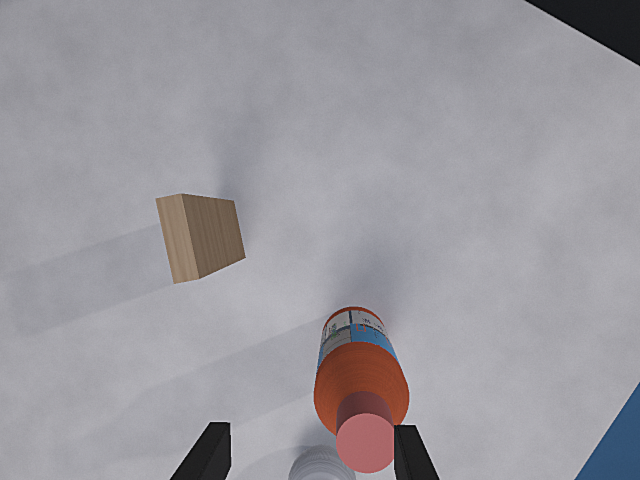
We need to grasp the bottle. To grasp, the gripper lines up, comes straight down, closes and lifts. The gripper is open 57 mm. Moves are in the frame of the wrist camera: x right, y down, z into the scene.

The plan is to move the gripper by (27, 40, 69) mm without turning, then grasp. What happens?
A finger catches its edge, and pushes it aside.

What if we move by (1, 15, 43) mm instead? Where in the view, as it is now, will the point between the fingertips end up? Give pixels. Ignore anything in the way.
(316, 431)

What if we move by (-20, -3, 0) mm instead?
(253, 436)

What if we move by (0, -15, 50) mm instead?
(313, 361)

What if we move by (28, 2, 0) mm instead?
(391, 450)
